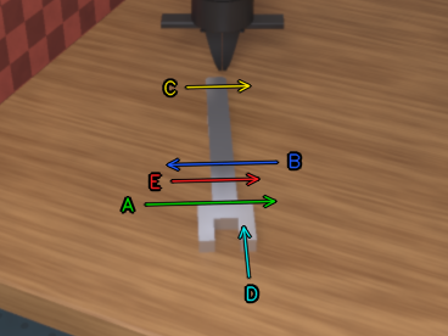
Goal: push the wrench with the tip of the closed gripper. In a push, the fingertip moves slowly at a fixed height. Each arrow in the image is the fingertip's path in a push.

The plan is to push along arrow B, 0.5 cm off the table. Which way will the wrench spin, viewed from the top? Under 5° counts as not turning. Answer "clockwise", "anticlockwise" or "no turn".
clockwise
